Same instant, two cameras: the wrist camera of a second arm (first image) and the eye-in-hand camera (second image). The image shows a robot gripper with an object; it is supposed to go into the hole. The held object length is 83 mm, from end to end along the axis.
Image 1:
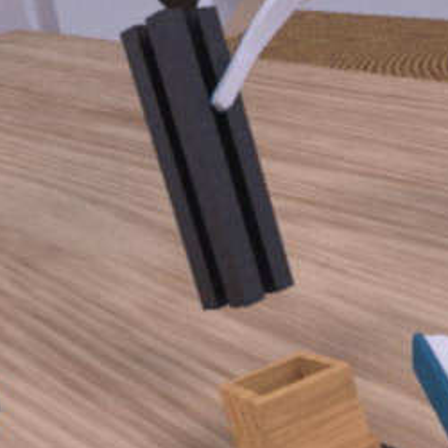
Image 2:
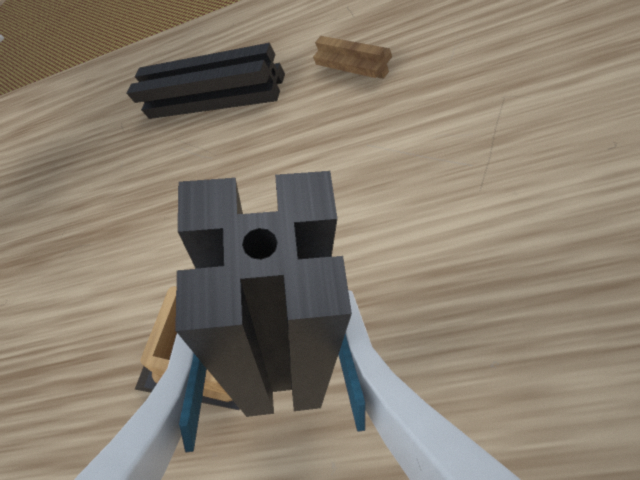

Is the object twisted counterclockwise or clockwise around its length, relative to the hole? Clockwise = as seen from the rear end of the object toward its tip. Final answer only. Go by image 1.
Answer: counterclockwise
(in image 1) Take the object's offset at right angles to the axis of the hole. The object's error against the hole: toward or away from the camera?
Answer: Away
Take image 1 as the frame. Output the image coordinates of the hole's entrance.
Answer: (281, 374)
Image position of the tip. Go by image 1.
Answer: (248, 297)
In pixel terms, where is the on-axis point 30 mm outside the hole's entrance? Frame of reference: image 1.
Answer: (249, 263)
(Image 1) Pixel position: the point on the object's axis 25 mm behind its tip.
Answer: (225, 216)
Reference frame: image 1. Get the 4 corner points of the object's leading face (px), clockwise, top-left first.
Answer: (203, 310), (250, 289), (294, 285), (247, 307)
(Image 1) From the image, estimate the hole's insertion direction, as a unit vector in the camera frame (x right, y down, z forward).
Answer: [0.27, 0.95, 0.14]
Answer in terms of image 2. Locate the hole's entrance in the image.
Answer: (194, 332)
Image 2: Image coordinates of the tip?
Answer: (281, 374)
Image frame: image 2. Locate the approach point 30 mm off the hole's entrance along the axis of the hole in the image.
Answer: (172, 301)
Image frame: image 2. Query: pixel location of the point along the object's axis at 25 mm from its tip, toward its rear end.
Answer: (277, 353)
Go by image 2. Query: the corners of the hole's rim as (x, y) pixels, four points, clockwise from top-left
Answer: (175, 295), (235, 309), (215, 371), (152, 356)
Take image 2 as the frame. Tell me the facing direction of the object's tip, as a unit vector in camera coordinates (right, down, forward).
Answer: [-0.04, 0.45, 0.89]
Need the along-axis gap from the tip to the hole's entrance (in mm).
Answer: 16
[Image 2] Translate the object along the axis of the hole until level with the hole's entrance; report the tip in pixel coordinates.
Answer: (282, 384)
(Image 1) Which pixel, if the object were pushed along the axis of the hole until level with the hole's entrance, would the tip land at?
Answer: (263, 348)
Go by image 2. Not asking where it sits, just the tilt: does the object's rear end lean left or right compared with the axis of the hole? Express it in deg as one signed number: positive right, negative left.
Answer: 0
